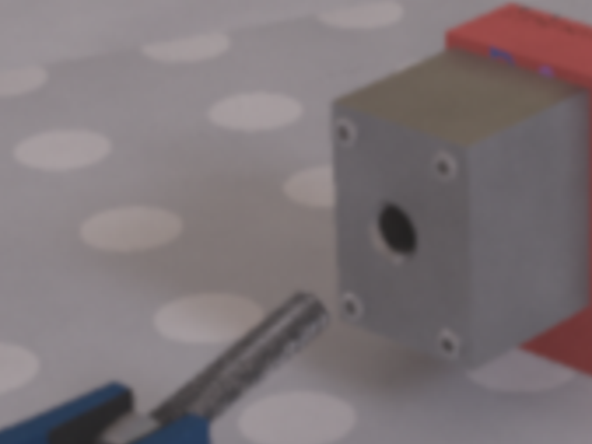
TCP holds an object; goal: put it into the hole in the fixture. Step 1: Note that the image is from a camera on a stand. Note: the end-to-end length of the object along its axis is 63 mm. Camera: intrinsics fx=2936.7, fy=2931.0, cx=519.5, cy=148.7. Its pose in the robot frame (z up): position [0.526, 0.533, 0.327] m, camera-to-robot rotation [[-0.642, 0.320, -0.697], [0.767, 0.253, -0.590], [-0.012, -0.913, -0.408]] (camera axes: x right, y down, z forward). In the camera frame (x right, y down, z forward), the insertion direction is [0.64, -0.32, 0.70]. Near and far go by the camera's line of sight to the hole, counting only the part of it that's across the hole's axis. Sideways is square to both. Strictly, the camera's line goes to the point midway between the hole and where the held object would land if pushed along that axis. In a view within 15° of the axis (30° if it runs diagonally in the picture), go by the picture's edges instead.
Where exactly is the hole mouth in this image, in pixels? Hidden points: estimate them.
[392, 232]

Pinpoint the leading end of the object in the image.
[313, 308]

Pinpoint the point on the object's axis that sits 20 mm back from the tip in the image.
[254, 357]

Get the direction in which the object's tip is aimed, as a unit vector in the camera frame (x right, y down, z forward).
[0.56, -0.47, 0.69]

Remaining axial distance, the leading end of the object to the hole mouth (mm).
32 mm

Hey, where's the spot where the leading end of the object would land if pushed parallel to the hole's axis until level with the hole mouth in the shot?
[413, 257]

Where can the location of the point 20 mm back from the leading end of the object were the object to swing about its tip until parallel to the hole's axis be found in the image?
[246, 343]

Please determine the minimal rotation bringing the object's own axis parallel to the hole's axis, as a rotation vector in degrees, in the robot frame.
[0, -8, -6]

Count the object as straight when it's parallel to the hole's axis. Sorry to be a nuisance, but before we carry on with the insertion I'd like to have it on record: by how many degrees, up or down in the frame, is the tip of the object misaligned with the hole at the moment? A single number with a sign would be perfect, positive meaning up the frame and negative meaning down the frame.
+10°

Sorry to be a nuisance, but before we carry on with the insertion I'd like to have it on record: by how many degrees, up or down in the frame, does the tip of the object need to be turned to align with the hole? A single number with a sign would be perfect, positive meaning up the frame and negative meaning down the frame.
-10°

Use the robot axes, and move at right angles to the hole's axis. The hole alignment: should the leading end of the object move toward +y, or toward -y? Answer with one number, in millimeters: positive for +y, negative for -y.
-6

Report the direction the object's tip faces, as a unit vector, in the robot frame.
[-0.99, -0.10, 0.14]

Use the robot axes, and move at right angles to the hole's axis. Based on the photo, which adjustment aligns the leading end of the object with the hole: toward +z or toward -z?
+z
